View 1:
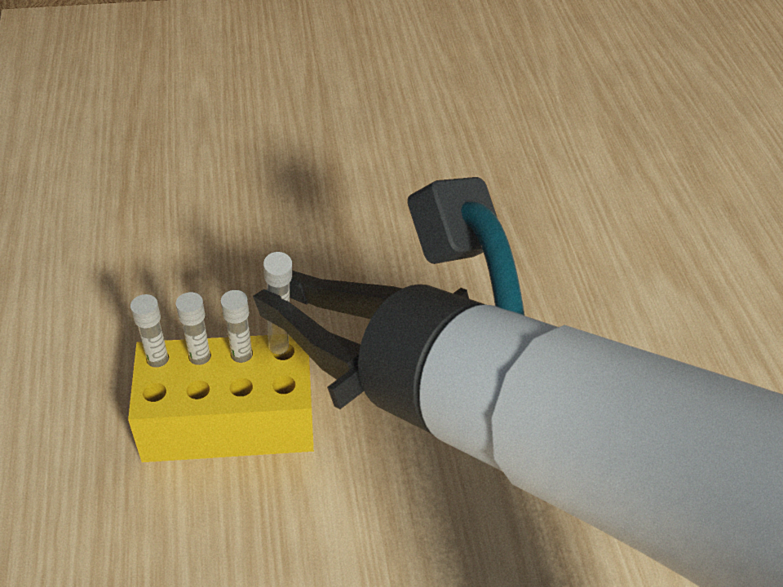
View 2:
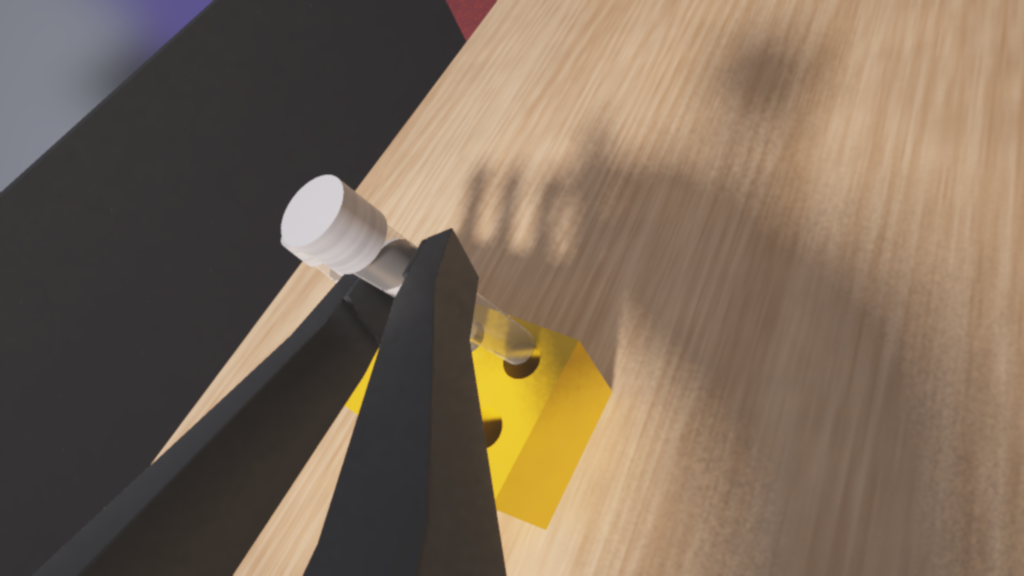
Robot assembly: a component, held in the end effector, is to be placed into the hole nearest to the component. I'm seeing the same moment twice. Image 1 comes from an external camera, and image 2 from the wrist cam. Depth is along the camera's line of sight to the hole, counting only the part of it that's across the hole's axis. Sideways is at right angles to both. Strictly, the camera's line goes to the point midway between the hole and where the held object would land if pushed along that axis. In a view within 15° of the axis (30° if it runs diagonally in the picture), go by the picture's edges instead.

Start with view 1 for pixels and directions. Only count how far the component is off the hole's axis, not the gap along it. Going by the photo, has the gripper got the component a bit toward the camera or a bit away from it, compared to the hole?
A bit away from the camera, 4 mm.

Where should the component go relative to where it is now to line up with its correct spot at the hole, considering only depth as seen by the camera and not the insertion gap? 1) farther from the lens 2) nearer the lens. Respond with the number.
2

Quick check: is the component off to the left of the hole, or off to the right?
It's off to the left.

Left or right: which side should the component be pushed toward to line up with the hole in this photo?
right

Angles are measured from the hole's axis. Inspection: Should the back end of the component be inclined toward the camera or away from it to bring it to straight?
The back end should be inclined 9° away from the camera.

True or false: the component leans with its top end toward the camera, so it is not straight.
True

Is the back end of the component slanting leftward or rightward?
It slants rightward.
